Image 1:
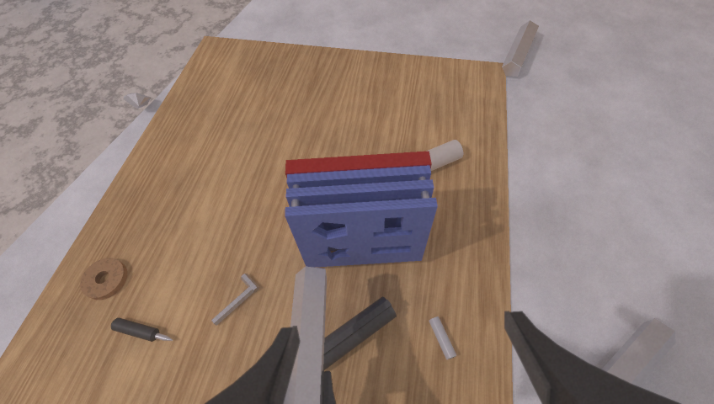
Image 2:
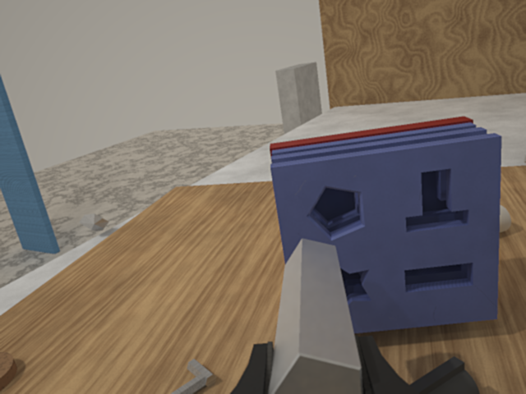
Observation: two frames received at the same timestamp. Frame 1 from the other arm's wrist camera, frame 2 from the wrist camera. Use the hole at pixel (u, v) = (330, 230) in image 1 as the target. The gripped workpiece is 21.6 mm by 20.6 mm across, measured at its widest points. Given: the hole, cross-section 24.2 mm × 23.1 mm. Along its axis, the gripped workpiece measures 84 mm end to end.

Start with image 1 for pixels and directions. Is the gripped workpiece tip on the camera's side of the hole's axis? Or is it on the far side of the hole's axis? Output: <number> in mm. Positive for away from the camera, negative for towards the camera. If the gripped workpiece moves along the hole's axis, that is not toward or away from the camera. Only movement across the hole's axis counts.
11.1
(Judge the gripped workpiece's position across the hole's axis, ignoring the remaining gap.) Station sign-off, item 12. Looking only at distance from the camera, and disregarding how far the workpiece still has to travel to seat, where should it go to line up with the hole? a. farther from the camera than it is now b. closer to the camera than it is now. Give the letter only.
b
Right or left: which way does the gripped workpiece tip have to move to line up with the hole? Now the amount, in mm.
12.5 mm right
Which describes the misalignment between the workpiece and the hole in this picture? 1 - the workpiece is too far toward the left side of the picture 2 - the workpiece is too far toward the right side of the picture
1
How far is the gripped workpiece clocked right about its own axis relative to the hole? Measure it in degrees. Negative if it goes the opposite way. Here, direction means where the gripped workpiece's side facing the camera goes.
2.1
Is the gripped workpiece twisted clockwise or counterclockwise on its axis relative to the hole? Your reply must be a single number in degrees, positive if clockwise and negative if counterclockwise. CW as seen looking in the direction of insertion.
2.1
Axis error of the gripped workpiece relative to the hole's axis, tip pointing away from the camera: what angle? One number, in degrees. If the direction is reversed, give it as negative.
8.0
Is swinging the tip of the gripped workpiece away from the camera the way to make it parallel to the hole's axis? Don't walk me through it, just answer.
no
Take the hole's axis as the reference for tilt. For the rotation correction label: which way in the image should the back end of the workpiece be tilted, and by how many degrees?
Right, 2.6°
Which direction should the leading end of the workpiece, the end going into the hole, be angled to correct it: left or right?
left
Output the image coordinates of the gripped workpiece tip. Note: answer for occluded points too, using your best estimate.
[312, 273]
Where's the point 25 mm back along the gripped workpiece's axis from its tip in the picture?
[310, 309]
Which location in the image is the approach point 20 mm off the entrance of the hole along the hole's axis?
[331, 258]
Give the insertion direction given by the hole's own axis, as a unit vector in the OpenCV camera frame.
[-0.05, -0.85, 0.52]
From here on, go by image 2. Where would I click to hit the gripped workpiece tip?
[313, 263]
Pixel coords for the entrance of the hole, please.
[337, 212]
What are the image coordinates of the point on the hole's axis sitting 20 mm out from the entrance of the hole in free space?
[343, 230]
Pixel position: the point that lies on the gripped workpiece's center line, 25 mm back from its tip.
[314, 288]
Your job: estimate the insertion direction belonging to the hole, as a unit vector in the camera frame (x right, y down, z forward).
[0.04, -0.34, 0.94]
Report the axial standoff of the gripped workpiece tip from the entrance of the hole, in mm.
26.4
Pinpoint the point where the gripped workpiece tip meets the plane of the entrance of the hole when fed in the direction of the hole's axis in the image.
[309, 235]
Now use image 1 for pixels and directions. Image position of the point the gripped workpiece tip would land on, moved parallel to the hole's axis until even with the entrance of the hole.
[312, 238]
